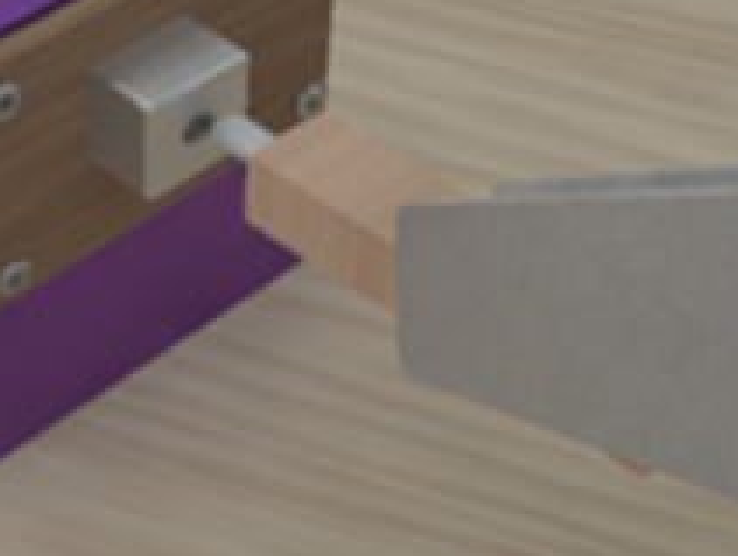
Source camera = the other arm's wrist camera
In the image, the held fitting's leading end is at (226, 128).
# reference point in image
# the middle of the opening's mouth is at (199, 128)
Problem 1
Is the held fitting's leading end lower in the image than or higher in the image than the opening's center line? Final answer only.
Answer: higher
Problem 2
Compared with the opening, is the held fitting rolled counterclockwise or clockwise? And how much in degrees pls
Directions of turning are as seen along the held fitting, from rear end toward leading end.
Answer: Hard to tell from this view: somewhere between 33° clockwise and 3° counterclockwise. A closer look or another angle would help.
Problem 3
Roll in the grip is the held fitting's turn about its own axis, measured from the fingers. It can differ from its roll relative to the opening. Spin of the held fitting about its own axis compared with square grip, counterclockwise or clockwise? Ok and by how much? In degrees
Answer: Hard to tell from this view: somewhere between 11° clockwise and 25° counterclockwise. I'd look again from closer, or from another side.
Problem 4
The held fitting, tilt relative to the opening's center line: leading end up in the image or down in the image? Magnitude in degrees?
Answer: 1° down
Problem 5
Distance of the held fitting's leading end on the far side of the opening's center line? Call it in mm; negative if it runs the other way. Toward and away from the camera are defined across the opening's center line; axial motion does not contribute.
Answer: 0.9
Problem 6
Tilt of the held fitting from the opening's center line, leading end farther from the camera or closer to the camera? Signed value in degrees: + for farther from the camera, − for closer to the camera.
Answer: 2
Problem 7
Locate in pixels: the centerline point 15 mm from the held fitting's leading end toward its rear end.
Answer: (318, 185)
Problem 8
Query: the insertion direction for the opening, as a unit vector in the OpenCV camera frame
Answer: [-0.66, -0.48, 0.57]
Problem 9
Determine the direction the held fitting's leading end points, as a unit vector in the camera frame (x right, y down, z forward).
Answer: [-0.66, -0.45, 0.60]
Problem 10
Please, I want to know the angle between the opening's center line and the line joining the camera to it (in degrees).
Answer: 56
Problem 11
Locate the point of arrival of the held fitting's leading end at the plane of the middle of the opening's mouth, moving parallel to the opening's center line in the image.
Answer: (211, 118)
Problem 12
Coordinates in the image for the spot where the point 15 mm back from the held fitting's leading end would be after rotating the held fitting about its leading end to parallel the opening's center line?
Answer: (318, 189)
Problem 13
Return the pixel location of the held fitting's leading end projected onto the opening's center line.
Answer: (214, 138)
